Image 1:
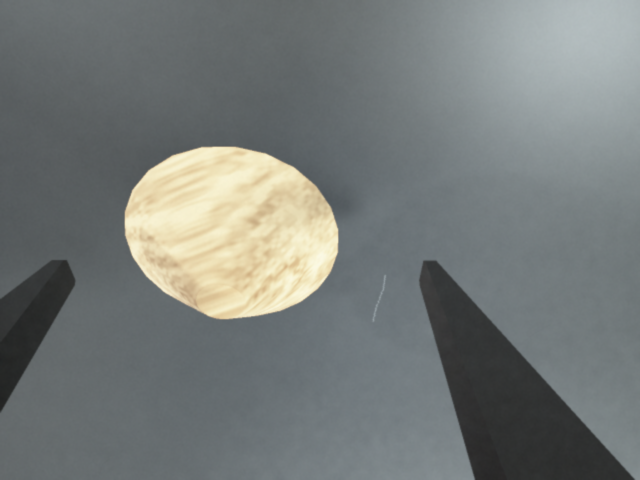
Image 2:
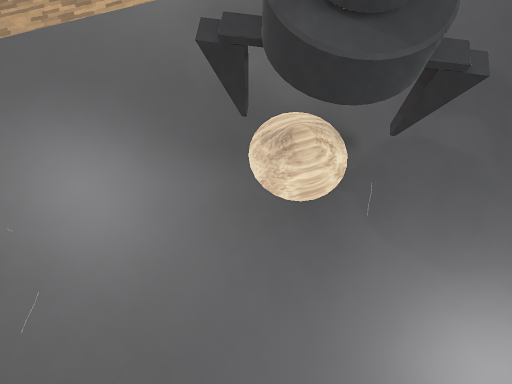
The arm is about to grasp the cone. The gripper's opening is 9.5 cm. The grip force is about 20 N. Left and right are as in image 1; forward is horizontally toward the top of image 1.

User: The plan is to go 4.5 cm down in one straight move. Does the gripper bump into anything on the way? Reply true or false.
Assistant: true
